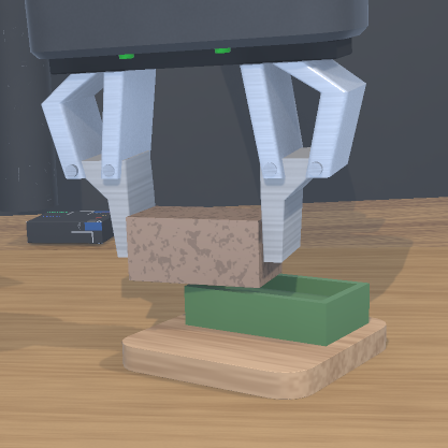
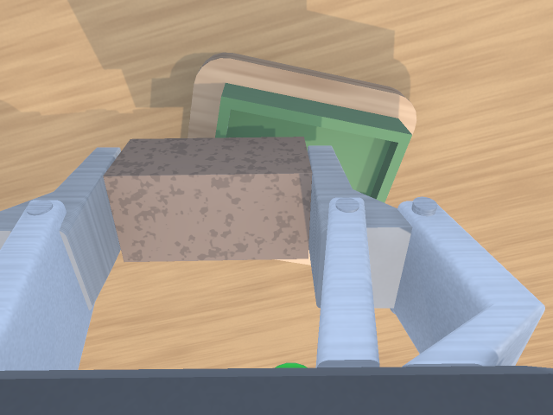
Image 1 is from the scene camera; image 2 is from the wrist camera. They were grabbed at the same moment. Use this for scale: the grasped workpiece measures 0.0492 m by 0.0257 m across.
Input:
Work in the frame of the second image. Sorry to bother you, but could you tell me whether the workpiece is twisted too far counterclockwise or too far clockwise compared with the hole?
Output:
Counterclockwise

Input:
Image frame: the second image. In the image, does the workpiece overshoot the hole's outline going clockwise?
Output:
No.

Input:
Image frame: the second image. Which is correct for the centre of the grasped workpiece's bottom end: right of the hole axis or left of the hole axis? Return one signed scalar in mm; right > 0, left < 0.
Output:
-25.5

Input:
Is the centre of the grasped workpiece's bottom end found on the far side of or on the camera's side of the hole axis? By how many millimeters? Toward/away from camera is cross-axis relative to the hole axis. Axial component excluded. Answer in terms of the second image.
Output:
Far side, 2.7 mm
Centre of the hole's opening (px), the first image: (275, 284)
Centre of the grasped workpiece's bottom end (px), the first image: (205, 276)
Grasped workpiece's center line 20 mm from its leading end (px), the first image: (204, 221)
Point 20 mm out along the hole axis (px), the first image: (274, 228)
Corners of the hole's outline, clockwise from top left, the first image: (196, 285), (235, 270), (357, 283), (321, 300)
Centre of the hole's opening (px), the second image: (305, 167)
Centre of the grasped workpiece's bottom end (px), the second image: (220, 178)
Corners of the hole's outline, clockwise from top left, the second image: (230, 109), (398, 142), (369, 216), (217, 190)
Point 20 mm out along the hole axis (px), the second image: (312, 200)
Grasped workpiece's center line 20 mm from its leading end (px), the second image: (213, 213)
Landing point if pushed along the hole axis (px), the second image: (221, 174)
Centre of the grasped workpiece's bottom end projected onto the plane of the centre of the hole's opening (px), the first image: (205, 282)

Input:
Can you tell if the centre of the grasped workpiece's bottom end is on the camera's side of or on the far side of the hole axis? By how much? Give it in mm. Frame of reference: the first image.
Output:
Far side, 6.6 mm
